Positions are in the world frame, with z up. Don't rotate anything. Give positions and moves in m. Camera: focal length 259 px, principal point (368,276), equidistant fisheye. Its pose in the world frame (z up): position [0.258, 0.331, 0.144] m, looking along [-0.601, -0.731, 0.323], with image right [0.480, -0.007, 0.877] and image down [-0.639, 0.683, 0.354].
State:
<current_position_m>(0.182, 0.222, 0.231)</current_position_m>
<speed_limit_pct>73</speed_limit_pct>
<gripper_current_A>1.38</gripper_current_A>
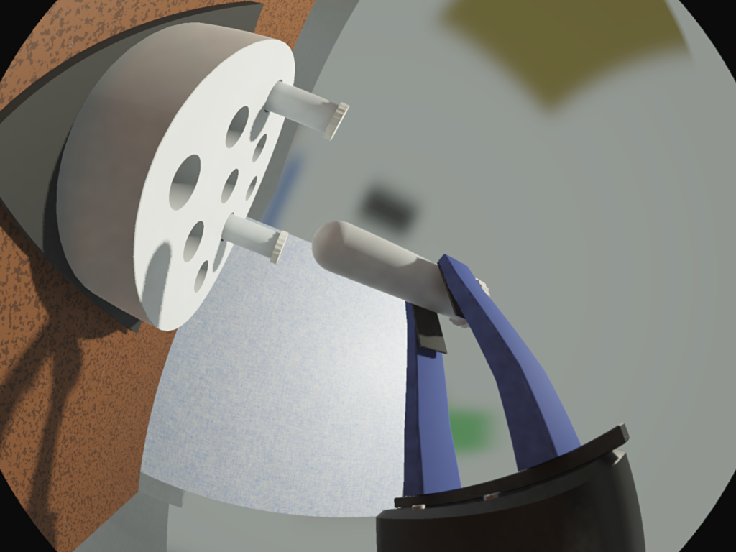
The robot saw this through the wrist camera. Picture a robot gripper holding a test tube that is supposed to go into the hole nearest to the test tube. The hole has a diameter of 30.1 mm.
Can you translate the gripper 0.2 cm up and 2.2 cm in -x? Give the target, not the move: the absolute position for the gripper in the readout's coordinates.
(0.160, 0.222, 0.233)
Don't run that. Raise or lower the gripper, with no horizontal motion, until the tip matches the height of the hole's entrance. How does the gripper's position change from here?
(0.000, 0.000, -0.074)
